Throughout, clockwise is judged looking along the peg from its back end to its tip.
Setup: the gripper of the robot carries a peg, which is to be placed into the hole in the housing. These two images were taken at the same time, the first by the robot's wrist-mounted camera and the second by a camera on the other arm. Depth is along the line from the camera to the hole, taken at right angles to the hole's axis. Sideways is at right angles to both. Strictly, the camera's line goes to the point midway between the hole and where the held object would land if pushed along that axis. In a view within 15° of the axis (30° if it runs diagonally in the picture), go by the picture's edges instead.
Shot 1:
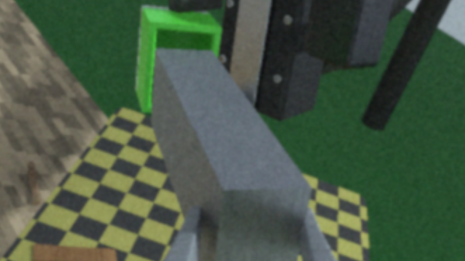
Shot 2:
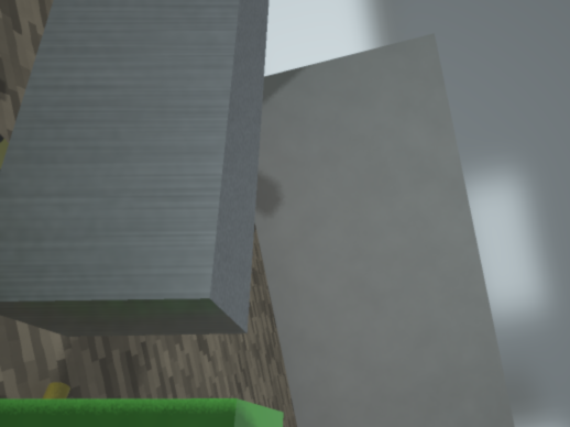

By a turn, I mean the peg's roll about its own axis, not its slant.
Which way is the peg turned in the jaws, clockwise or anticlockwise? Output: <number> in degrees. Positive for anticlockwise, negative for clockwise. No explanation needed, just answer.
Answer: -7.1
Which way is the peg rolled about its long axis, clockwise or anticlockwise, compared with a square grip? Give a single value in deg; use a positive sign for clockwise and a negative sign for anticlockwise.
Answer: 7.1
